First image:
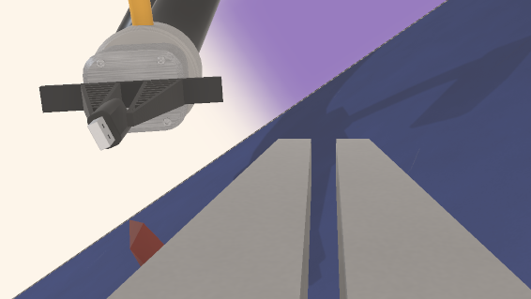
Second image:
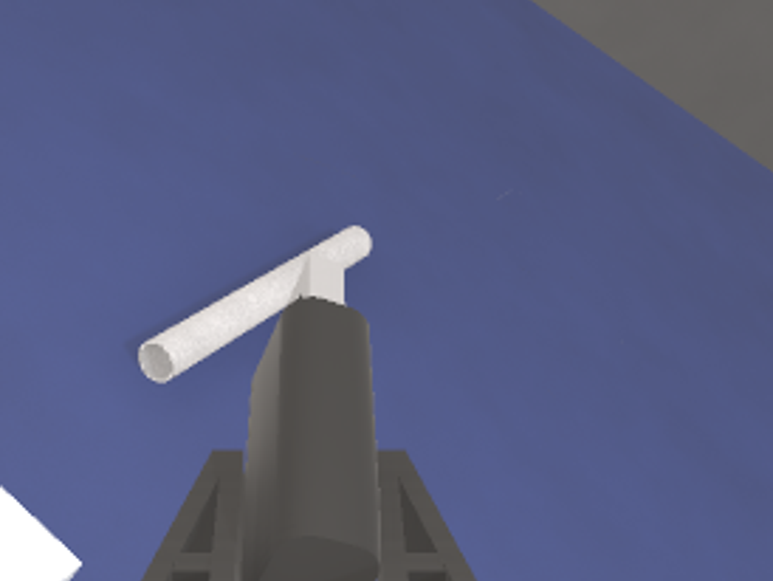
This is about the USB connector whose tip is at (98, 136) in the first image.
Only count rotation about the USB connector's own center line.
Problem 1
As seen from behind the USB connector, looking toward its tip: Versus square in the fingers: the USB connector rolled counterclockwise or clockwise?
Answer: Clockwise
